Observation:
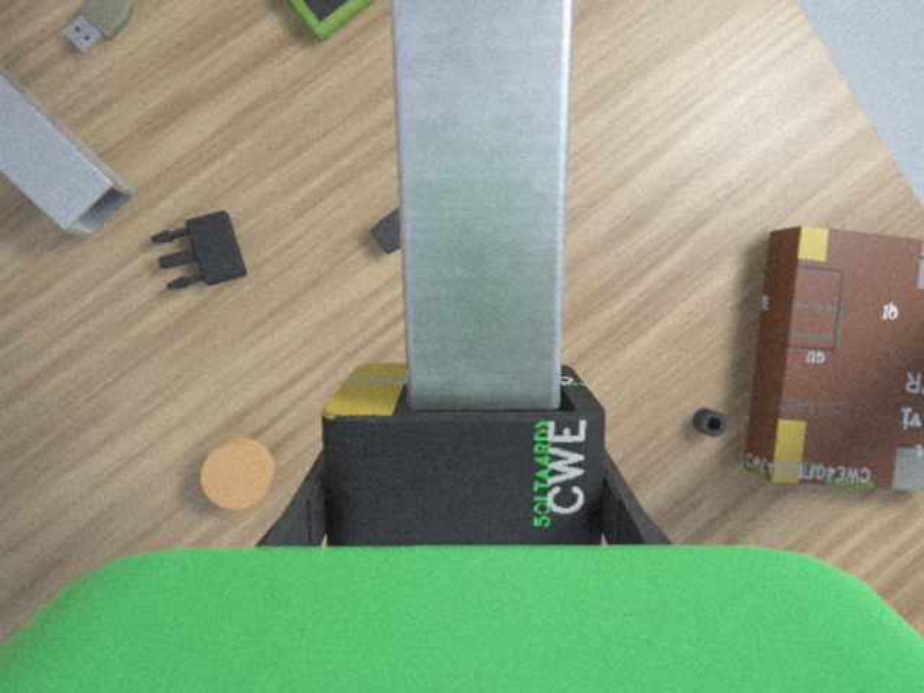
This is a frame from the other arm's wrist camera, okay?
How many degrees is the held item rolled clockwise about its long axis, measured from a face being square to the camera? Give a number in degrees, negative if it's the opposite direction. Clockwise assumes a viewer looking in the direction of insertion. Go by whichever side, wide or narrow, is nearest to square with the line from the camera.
-0.6
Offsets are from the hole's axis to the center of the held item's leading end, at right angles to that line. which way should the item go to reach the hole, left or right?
right
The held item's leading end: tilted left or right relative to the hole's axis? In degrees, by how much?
0.2° right
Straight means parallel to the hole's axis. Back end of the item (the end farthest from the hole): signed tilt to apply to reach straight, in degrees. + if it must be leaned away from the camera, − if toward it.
9.5°
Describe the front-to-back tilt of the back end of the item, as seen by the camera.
Leaning toward the camera
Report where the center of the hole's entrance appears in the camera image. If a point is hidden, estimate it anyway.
[494, 392]
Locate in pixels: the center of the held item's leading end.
[482, 380]
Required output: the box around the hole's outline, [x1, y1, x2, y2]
[418, 377, 577, 411]
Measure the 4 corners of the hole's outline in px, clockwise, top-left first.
[426, 377], [555, 377], [577, 411], [418, 411]
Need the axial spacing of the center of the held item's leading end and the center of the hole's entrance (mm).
2.7
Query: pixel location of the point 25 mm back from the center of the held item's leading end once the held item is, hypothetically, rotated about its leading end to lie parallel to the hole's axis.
[482, 263]
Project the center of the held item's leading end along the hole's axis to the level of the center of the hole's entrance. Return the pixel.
[482, 392]
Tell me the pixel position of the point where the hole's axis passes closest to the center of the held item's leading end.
[494, 380]
